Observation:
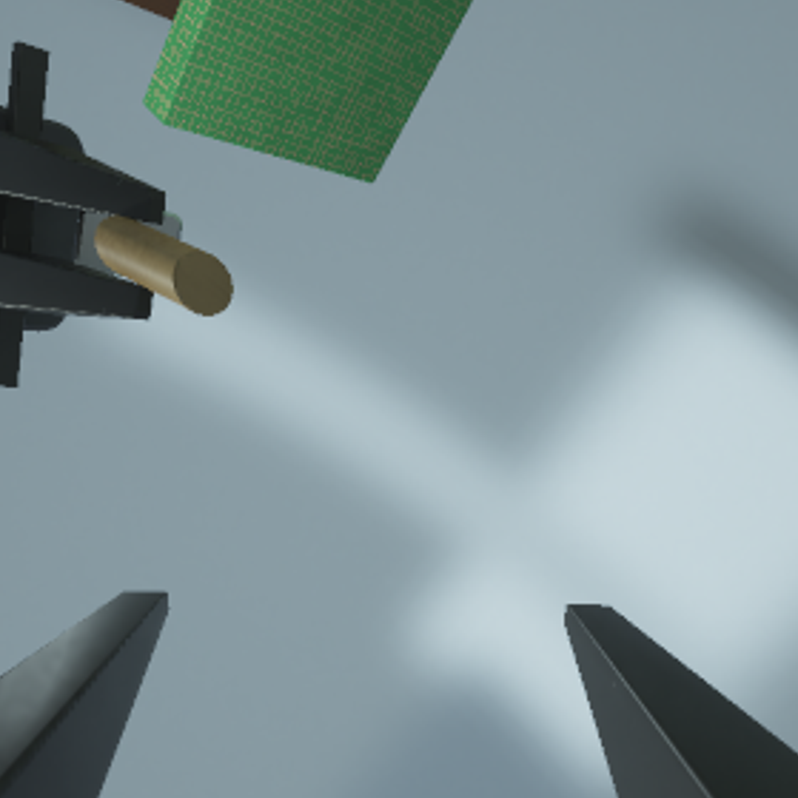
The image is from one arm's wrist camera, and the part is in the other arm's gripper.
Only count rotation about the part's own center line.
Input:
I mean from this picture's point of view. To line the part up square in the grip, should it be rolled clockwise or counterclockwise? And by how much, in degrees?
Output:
counterclockwise, 26 degrees
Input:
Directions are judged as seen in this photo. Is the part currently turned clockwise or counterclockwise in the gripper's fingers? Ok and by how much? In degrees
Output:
clockwise, 26 degrees
